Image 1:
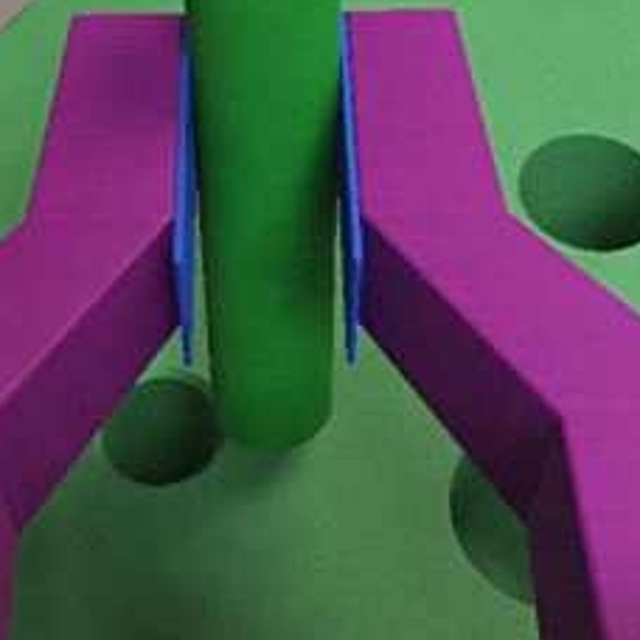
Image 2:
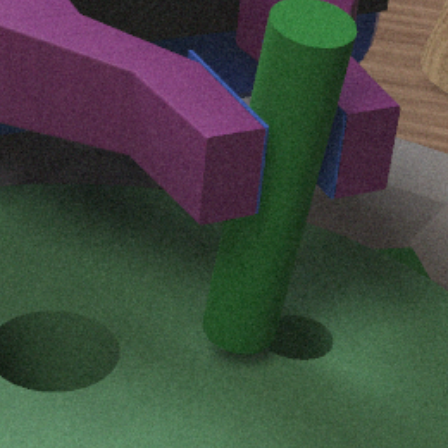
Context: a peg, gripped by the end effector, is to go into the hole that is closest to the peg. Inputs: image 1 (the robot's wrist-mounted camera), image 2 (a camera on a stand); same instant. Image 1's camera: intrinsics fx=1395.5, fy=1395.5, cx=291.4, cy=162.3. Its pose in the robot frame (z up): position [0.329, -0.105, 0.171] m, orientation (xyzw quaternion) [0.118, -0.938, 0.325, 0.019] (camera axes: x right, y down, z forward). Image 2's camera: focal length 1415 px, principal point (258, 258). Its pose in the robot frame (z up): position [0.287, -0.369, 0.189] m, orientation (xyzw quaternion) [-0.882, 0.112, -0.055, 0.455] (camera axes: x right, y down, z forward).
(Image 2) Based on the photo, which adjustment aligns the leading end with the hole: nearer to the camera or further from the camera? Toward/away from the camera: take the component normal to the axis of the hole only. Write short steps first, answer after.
Image 2: leading end at (239, 327), hole at (297, 333)
Image 1: leading end at (272, 402), hole at (160, 426)
Let g be the gap along the axis, d the offset away from image 2's camera, and s the offset to the right in image 2
s ≈ -10.5 mm
In image 2 it looks -0.4 mm out along the axis: 0.8 g + 0.59 d + 0.02 s = -0.4
In image 1 it looks 0.6 mm out along the axis: 0.48 g - 0.65 d + 0.59 s = 0.6
Solving: g = 4.8 mm, d = -6.9 mm
So: further
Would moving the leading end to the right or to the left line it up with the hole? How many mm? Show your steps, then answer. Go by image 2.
Leading end at (239, 327), hole at (297, 333)
Gap along the axis ≈ 4.8 mm
Pushed straight in, it lands at (236, 348)
Its miss has a component of 58.2 px to the left
Scale that way ≈ 5.56 px/mm
Offset = 58.2 / 5.56 = 10.5 mm
So: right, 10.5 mm
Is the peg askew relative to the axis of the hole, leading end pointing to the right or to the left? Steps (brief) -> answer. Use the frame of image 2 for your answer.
Leading end at (239, 327)
50 mm back along its center line: (294, 98)
If it were straight, that would be at (269, 72)
The difference has a component of 29.0 px to the right
At about 6.47 px/mm, that's 29.0 / 6.47 = 4.5 mm
Its tail end leans asin(4.5 / 50) = 5° that way, so its leading end points to the left
So: left
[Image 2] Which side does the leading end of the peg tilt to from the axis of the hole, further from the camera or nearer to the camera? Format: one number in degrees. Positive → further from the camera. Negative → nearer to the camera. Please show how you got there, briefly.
If it were straight, the peg would be seen about 53° from end-on
It's seen about 46° from end-on
Its tail end leans 53 - 46 = 7° nearer to the camera, so its leading end points further from the camera
So: +7
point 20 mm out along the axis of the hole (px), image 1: (146, 330)
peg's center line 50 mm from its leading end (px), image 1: (263, 34)
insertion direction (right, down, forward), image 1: [0.00, 0.63, 0.78]
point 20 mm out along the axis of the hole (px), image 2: (310, 242)
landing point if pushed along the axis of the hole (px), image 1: (272, 423)
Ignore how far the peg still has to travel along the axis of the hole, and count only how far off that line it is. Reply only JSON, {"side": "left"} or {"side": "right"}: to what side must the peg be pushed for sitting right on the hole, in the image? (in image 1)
{"side": "left"}
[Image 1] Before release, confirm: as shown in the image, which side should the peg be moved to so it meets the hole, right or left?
Left
